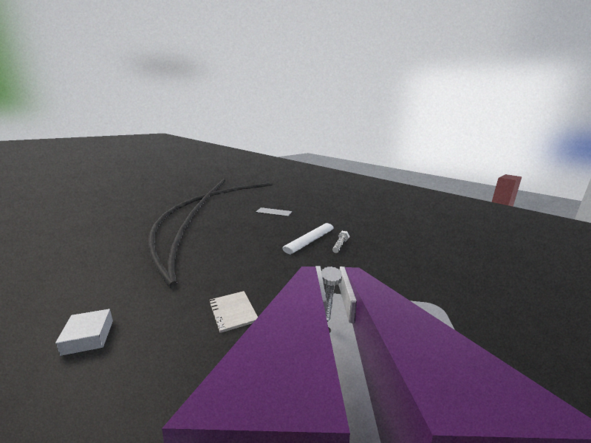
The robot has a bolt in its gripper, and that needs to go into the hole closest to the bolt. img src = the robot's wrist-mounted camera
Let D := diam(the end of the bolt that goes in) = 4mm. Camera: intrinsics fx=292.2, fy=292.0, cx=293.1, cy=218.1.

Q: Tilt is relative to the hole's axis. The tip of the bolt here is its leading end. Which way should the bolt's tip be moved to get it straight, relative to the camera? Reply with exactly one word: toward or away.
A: toward

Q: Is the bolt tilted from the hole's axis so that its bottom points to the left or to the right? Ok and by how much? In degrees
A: Left, 2 degrees

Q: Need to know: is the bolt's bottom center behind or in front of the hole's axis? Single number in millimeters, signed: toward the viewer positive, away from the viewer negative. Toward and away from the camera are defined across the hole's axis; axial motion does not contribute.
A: -2

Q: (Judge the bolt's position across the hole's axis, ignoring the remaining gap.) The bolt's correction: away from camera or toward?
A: Toward the camera.

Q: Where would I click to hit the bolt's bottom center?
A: [326, 319]

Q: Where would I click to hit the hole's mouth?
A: [326, 330]

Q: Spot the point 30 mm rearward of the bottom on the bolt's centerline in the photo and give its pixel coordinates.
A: [331, 274]

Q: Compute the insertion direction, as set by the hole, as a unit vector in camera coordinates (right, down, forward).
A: [-0.02, 0.93, 0.36]

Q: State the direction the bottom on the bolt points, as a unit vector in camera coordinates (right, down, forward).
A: [-0.02, 0.85, 0.53]

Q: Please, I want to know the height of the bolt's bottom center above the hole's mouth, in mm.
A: 5 mm

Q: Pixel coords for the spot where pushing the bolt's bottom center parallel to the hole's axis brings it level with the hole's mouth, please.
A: [325, 327]
